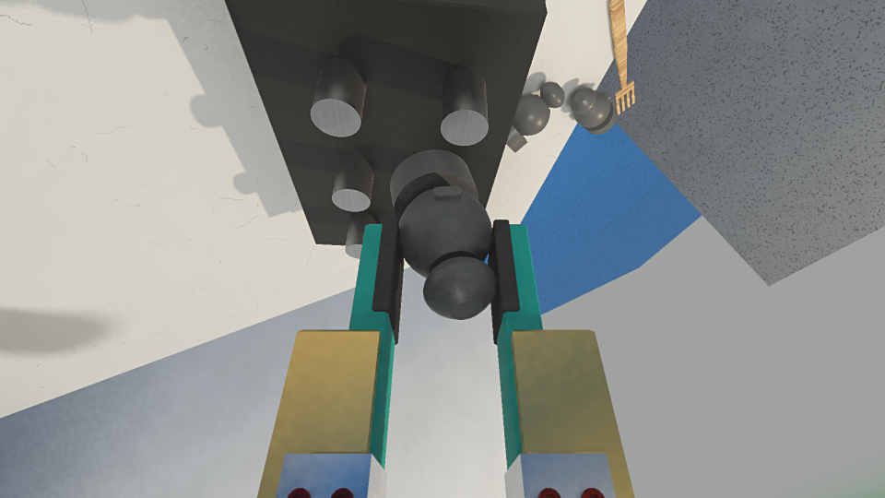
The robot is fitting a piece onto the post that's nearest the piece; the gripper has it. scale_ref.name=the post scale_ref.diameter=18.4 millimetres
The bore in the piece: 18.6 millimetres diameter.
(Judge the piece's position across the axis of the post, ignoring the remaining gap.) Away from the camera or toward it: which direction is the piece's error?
Away from the camera.
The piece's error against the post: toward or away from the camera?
Away
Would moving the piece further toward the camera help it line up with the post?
Yes
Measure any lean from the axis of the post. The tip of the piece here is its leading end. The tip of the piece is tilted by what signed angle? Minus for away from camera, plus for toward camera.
-11.5°
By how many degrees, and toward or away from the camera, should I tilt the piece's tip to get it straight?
11.5 degrees, toward the camera.
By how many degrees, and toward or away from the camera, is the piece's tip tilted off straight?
11.5 degrees, away from the camera.
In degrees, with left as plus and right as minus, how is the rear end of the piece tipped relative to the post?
-12.1°
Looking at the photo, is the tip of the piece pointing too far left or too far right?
It's pointing too far left.
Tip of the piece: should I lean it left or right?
Right.
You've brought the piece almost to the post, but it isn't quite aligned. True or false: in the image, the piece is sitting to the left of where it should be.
True
